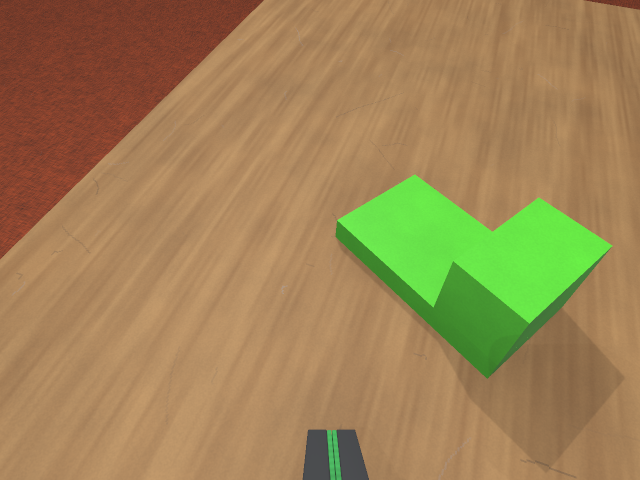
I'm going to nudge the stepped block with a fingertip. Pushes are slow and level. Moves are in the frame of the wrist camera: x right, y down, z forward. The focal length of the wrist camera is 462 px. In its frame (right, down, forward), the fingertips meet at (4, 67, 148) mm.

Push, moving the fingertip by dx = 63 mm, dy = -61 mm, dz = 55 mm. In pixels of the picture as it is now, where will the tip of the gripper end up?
(470, 253)

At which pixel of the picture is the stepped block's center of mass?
(477, 269)

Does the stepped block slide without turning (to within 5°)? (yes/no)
no
